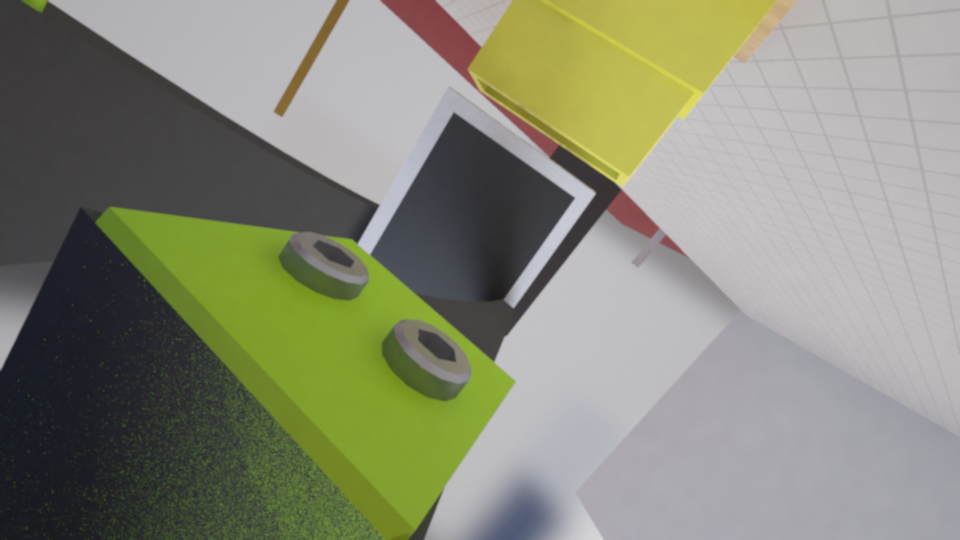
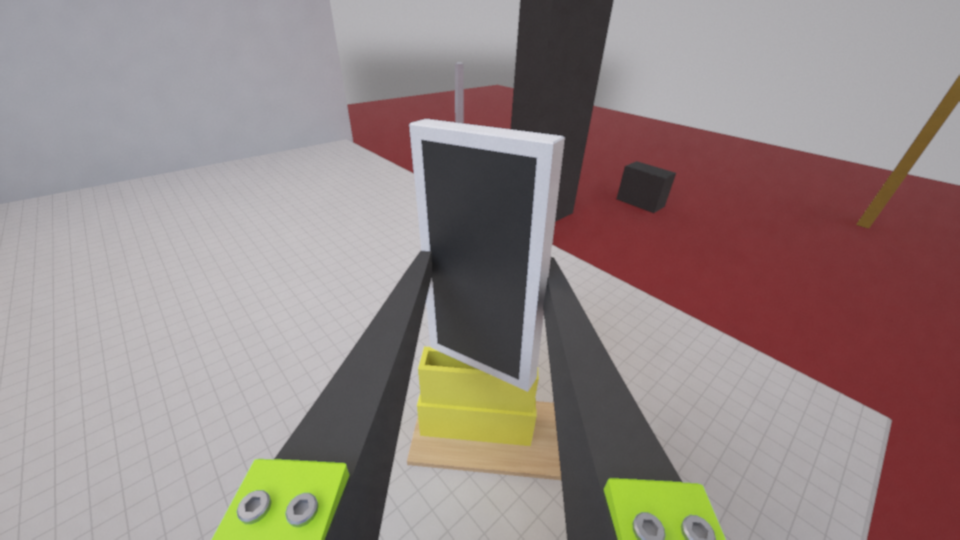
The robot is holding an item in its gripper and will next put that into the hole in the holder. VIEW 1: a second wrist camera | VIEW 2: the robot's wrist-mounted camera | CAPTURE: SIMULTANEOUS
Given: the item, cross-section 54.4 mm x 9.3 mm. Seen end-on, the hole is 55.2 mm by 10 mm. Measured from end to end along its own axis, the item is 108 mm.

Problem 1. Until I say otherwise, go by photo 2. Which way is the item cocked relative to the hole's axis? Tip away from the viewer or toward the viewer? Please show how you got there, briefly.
If it were straight, the item would be seen about 41° from end-on
It's seen about 44° from end-on
Its back end leans 44 - 41 = 3° away from the viewer, so its tip points toward the viewer
So: toward
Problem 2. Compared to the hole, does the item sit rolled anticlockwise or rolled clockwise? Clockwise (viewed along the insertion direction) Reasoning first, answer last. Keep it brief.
Across its tip, its midline runs from (436, 342) to (531, 384)
Matched to the hole, that would run from (426, 359) to (536, 365)
So it's rolled about 26° clockwise
So: clockwise
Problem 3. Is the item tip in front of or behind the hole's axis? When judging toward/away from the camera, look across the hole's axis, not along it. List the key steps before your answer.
Photo 2: tip at (480, 362), hole at (479, 362)
Photo 1: tip at (524, 142), hole at (546, 129)
Let g be the gap along the axis, d the offset away from photo 2's camera, and s the offset to the right in photo 2
s ≈ 0.9 mm
In photo 2 it looks -0.1 mm out along the axis: 0.66 g + 0.75 d = -0.1
In photo 1 it looks 6.9 mm out along the axis: 0.98 g + 0.2 d + 0.07 s = 6.9
Solving: g = 8.5 mm, d = -7.6 mm
So: in front
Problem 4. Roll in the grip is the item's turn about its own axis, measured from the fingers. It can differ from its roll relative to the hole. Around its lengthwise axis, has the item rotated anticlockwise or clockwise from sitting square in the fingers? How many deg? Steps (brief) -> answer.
Across its tip, its midline runs from (436, 342) to (531, 384)
Square in the fingers, that would run from (426, 360) to (536, 364)
So it's rolled about 29° clockwise
So: clockwise, 29°
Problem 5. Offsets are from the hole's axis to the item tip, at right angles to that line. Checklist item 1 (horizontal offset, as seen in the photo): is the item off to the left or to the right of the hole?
Right
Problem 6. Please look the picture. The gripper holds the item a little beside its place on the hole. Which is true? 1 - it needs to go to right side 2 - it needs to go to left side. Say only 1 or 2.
2
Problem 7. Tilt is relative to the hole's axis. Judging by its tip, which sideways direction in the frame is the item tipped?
Right
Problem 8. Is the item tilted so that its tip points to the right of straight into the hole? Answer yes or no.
yes
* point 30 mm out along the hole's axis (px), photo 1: (491, 205)
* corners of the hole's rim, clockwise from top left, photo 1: (476, 77), (619, 173), (616, 180), (484, 91)
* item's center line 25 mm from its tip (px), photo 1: (479, 210)
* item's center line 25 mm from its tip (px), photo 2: (481, 322)
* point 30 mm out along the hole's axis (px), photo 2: (480, 319)
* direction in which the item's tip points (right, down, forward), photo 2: [0.00, 0.85, 0.53]
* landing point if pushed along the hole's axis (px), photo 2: (480, 373)
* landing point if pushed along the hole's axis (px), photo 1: (541, 118)
